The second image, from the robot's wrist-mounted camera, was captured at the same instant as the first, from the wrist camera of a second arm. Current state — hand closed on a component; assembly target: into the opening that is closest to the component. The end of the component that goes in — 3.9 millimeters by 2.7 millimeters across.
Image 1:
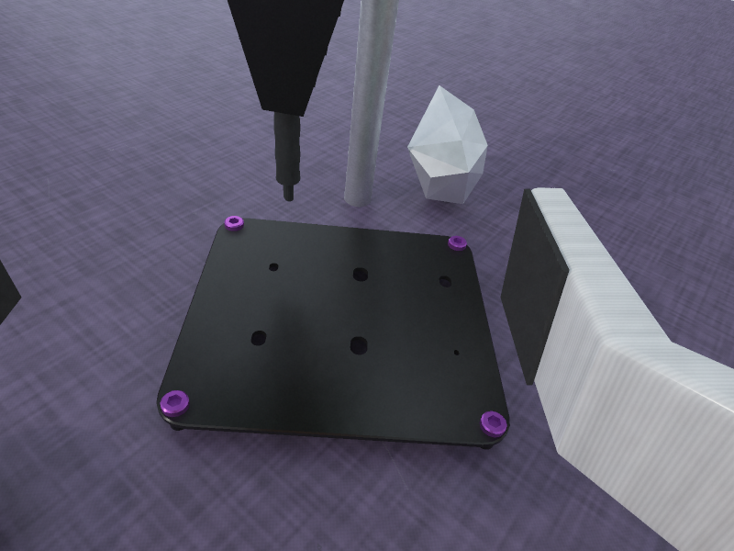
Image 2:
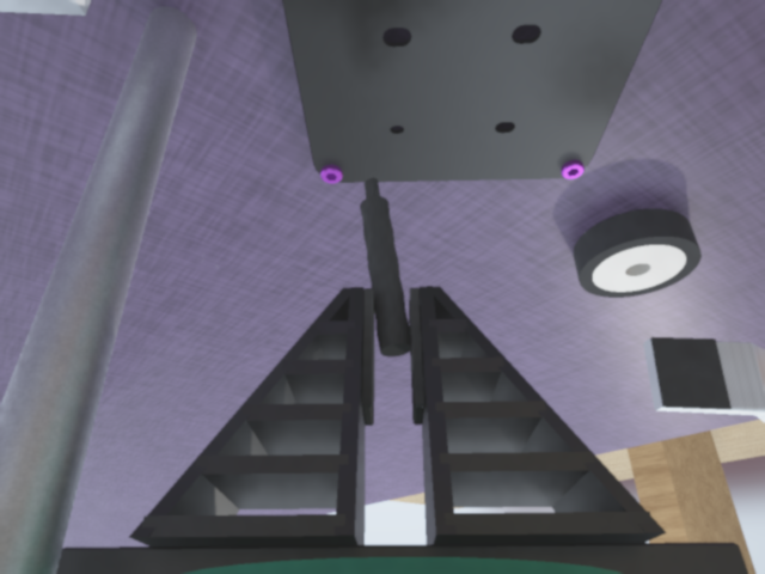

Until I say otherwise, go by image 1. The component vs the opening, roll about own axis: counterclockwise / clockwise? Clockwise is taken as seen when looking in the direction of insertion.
Counterclockwise

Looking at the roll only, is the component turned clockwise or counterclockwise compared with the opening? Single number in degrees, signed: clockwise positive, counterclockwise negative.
-30
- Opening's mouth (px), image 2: (397, 129)
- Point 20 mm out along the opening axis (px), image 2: (398, 182)
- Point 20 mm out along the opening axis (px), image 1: (272, 218)

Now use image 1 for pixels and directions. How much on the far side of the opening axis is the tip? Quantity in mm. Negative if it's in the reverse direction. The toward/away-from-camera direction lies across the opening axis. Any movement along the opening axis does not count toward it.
6.7

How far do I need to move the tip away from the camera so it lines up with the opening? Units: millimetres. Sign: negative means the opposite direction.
-6.7
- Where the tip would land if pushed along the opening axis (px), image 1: (288, 254)

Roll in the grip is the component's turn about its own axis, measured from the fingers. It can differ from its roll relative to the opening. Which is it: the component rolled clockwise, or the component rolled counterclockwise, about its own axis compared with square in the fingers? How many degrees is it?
30 degrees counterclockwise
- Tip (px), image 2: (370, 182)

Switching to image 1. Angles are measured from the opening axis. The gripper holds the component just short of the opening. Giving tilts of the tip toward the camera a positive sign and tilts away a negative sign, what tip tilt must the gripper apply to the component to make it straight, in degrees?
+7°

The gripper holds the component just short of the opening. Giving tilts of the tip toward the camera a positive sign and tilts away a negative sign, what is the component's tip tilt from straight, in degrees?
-7°
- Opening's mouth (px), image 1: (273, 267)
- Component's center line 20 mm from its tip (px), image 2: (380, 244)
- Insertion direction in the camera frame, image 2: [-0.01, -0.86, 0.51]
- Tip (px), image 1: (288, 197)
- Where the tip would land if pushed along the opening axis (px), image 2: (371, 119)

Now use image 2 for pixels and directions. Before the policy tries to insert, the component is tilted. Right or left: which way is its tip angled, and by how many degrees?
Left, 7 degrees
